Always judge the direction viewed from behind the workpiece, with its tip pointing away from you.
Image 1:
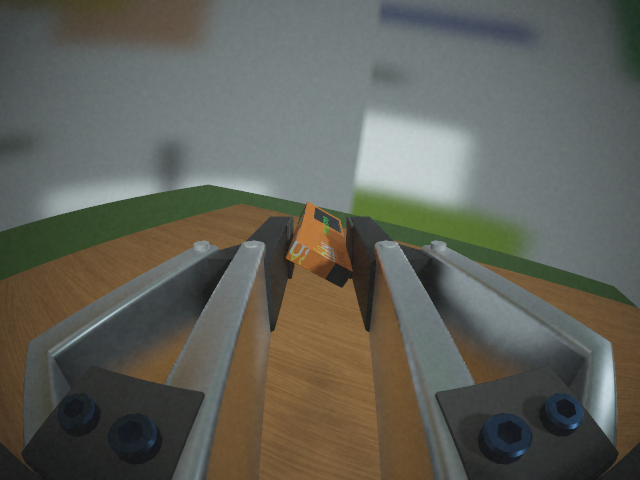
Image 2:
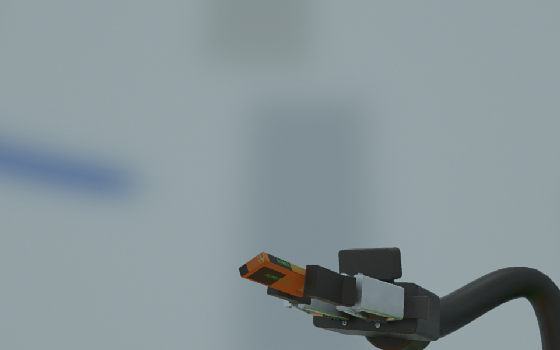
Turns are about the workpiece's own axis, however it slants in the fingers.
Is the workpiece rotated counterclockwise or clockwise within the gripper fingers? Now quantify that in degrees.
30.1° clockwise
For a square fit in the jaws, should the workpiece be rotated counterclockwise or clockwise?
Counterclockwise
